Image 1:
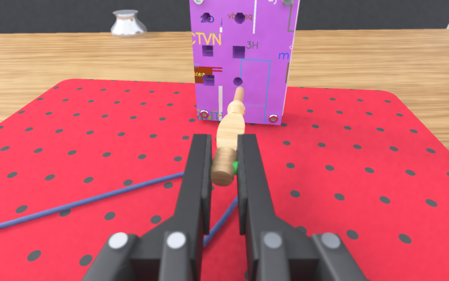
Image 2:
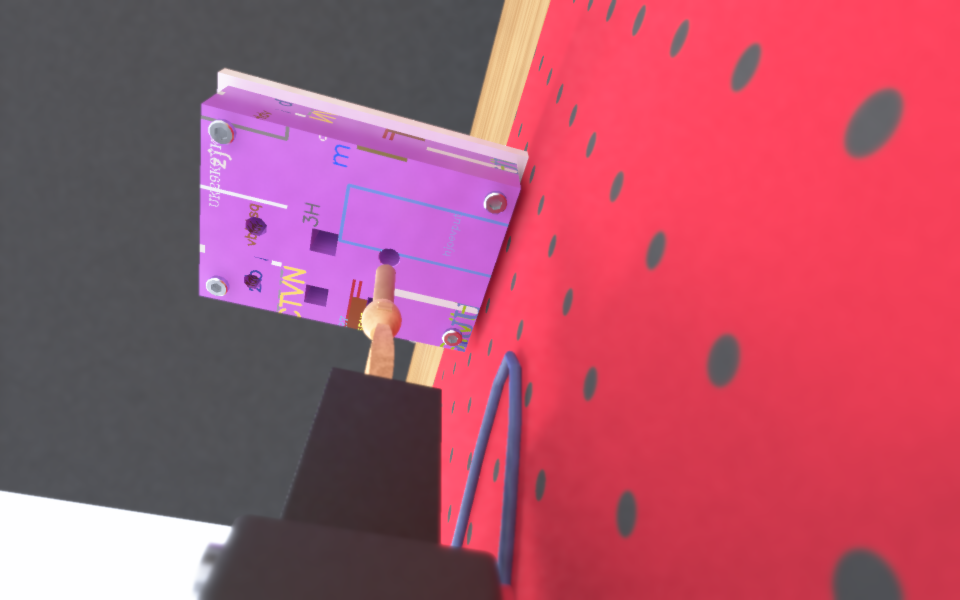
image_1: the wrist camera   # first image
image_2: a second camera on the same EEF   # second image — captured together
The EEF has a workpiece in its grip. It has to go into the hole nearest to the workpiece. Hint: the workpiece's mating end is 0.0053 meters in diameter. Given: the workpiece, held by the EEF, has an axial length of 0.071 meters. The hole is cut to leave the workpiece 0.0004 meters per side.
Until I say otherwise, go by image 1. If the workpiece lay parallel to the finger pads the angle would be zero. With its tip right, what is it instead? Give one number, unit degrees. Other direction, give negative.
9
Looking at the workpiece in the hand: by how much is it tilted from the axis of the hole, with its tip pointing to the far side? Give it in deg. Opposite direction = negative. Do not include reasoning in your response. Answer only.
-5
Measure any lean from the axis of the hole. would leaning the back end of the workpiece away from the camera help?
no
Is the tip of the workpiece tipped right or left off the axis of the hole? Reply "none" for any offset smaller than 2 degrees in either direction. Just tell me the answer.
none
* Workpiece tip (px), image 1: (240, 90)
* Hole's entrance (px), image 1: (237, 81)
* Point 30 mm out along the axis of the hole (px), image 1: (233, 103)
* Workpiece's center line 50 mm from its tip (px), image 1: (228, 145)
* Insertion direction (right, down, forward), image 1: [0.13, -0.58, 0.81]
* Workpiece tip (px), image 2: (385, 272)
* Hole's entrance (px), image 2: (389, 257)
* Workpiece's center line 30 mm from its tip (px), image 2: (379, 345)
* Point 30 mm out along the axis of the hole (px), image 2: (374, 318)
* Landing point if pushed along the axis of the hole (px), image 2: (391, 250)
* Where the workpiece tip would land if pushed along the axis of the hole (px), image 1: (241, 82)
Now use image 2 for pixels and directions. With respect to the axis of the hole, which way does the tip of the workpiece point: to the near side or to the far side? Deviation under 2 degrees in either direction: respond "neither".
neither
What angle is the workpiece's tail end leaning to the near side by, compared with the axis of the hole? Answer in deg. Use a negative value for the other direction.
-1
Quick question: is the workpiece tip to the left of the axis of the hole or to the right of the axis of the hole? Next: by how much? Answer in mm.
Right, 0.1 mm
